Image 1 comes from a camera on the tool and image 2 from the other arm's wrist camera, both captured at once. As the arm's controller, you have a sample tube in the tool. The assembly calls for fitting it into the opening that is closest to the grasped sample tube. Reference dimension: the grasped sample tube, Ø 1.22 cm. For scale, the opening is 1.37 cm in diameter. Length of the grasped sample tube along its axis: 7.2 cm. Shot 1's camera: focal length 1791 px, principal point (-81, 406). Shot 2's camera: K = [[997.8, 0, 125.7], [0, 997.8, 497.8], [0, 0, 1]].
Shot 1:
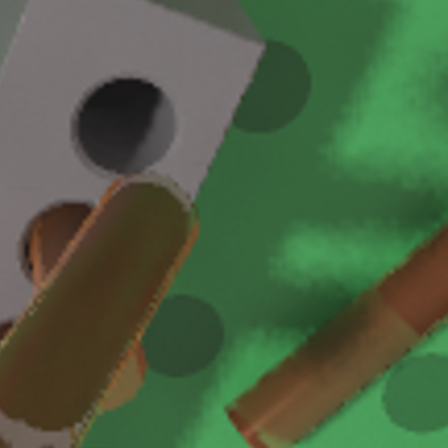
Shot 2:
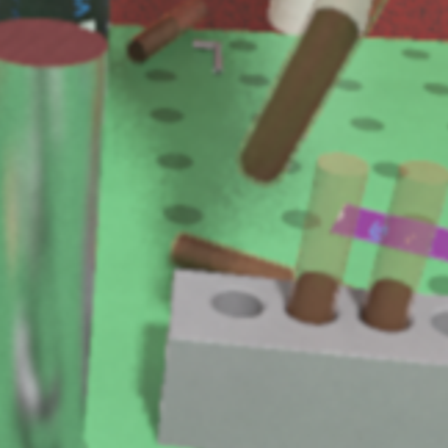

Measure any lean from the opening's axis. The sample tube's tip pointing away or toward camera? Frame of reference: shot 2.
away
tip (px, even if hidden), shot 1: (151, 215)
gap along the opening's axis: 36.6 mm
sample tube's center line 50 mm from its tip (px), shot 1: (10, 440)
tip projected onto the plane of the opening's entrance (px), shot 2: (236, 303)
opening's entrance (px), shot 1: (127, 128)
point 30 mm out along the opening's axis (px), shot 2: (255, 194)
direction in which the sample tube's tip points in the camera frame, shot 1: [0.37, -0.52, 0.77]

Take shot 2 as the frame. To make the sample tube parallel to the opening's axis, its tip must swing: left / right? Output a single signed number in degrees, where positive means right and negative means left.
16

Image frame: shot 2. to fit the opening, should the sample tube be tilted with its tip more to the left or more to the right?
right
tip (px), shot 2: (258, 169)
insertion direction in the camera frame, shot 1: [0.01, -0.44, 0.90]
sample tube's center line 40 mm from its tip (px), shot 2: (336, 25)
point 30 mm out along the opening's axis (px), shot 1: (151, 202)
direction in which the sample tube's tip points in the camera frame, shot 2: [-0.28, 0.44, 0.86]
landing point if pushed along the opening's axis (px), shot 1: (121, 123)
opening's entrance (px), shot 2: (238, 301)
